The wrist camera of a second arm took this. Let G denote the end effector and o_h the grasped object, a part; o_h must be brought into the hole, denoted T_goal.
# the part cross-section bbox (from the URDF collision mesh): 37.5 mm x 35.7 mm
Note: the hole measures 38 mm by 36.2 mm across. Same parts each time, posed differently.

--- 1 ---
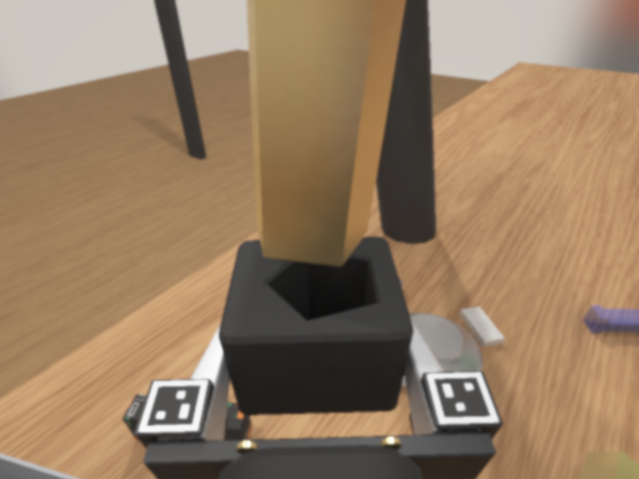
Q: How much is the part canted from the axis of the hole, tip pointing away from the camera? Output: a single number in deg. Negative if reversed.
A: -2

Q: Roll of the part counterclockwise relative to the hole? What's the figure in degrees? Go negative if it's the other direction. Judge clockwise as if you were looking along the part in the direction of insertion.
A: -26

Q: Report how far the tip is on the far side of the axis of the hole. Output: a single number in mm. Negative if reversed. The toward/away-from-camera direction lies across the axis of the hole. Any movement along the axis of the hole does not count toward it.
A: +5

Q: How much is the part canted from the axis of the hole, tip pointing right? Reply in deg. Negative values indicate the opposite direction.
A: -5

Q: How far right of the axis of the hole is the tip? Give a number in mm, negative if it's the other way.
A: -5
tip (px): [309, 237]
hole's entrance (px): [325, 279]
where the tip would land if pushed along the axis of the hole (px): [310, 271]
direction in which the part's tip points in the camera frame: [-0.06, 0.75, 0.66]
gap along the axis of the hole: 13 mm

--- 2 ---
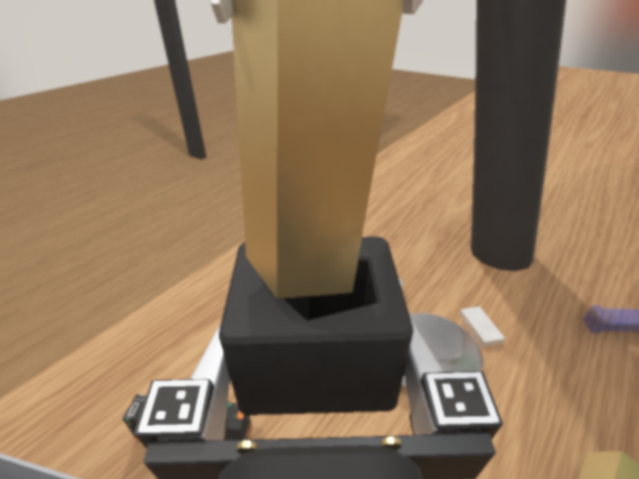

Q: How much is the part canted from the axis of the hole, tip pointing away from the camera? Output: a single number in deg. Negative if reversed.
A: 0

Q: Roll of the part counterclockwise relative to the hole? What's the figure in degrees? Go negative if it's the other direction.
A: -7

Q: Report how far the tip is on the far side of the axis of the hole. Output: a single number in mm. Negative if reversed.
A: 0

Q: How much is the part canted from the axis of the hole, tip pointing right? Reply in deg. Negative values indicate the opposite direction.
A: -5

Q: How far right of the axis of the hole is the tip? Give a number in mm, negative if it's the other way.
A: -7
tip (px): [304, 266]
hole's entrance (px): [325, 279]
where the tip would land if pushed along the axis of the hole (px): [305, 279]
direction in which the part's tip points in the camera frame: [-0.07, 0.73, 0.68]
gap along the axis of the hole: 5 mm

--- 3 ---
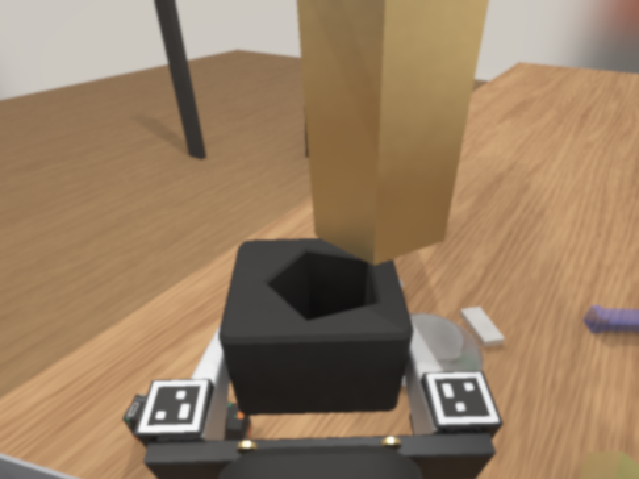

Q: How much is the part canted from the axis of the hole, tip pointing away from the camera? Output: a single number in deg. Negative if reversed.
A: 0

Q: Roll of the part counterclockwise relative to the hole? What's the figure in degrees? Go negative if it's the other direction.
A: +6

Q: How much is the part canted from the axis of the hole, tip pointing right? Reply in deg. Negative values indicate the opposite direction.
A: +3

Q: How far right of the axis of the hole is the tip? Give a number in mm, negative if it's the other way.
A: +16
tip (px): [378, 230]
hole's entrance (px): [325, 279]
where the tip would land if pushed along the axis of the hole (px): [373, 279]
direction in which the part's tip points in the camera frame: [0.07, 0.74, 0.67]
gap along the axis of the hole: 18 mm

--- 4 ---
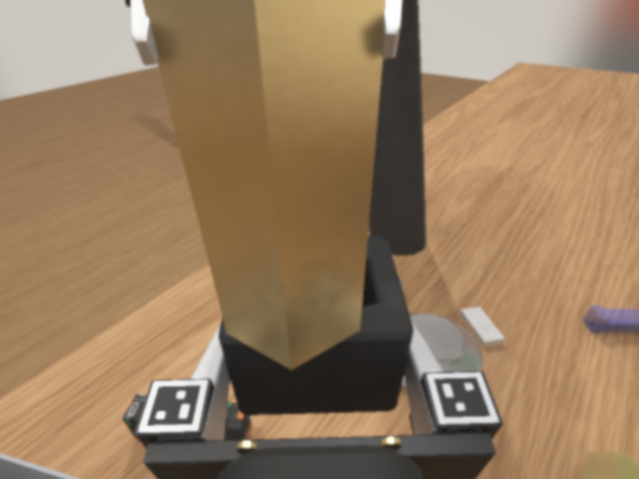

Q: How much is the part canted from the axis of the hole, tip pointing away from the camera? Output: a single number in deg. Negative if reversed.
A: 0

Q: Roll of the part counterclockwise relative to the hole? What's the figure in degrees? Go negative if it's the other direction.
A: +18

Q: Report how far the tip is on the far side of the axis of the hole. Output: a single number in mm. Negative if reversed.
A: -21

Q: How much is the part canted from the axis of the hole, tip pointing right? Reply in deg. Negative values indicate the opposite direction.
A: 0

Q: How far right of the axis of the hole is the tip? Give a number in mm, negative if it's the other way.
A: -10
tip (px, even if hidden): [294, 319]
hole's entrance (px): [325, 279]
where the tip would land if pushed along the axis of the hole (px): [294, 324]
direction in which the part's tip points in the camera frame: [0.02, 0.73, 0.68]
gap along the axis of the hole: 2 mm

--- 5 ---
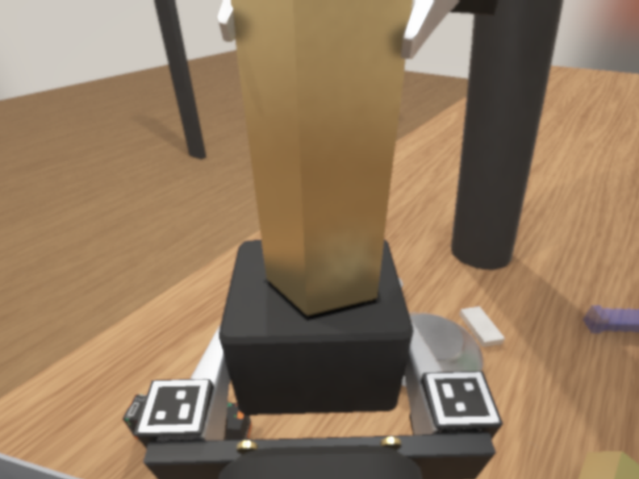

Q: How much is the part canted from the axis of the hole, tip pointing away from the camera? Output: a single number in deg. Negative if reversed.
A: 0

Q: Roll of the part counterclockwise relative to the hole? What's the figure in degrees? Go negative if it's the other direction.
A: 0

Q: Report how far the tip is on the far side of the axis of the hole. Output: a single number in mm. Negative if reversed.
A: 0

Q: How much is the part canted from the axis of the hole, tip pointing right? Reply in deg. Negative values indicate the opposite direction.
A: 0

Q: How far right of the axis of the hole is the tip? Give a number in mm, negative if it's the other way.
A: 0
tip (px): [324, 279]
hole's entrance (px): [325, 279]
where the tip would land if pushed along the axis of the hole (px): [324, 279]
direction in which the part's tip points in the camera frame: [0.02, 0.73, 0.68]
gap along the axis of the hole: 0 mm

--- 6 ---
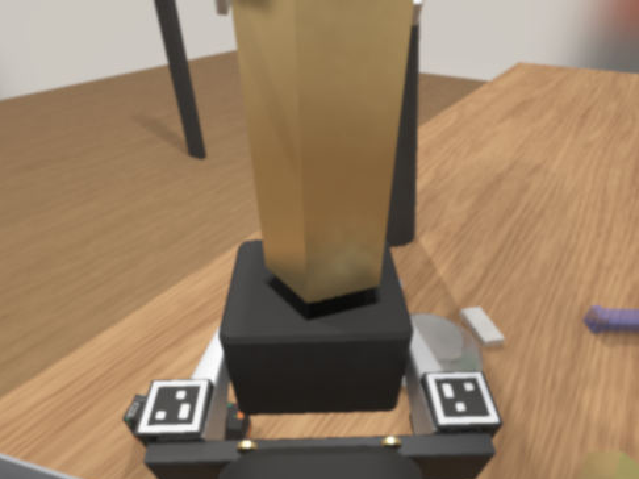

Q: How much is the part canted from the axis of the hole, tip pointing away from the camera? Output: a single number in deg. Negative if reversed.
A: 0

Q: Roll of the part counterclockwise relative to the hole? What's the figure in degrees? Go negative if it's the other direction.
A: 0

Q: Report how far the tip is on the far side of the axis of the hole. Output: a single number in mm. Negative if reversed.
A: 0

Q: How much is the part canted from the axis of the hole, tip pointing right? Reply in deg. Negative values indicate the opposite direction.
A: 0

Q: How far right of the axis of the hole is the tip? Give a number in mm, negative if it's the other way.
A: 0
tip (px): [325, 267]
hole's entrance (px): [325, 279]
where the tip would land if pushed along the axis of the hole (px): [325, 279]
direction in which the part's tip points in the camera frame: [0.02, 0.73, 0.69]
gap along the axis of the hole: 5 mm

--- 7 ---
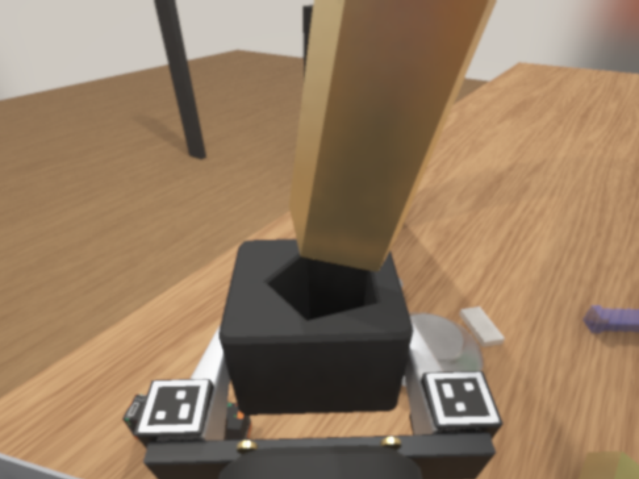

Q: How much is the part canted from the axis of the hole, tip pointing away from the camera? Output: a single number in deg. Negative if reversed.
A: +8

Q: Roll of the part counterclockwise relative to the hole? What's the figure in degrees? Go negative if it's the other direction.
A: -26

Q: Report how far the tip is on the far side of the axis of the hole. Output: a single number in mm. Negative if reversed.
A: +4

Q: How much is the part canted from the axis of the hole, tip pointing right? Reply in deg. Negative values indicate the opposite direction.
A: -11

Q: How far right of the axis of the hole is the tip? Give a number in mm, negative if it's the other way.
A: +6
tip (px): [343, 232]
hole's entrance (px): [325, 279]
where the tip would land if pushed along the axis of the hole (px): [341, 272]
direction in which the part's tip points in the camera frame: [-0.15, 0.61, 0.78]
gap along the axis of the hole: 16 mm

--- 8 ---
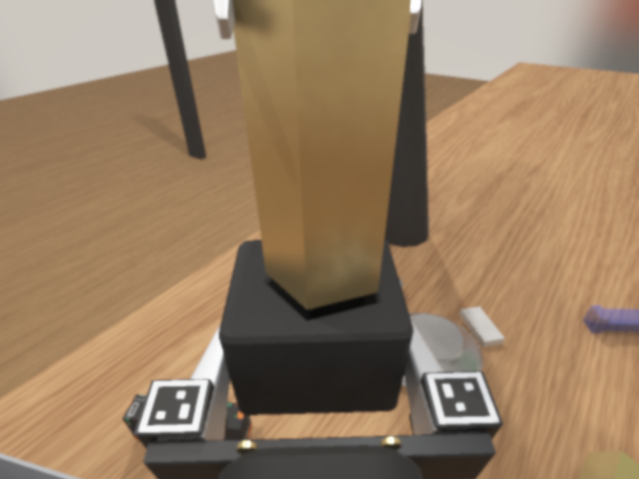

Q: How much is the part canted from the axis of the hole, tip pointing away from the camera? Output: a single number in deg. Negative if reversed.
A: 0

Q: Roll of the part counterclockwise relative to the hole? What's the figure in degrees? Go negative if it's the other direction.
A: 0

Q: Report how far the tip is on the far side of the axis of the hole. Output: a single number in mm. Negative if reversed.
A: 0

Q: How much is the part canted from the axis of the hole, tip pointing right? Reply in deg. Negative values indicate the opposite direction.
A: 0

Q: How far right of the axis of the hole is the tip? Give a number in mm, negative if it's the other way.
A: 0
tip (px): [325, 273]
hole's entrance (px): [325, 279]
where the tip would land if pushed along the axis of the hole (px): [325, 279]
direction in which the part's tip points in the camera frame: [0.02, 0.73, 0.68]
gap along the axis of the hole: 2 mm
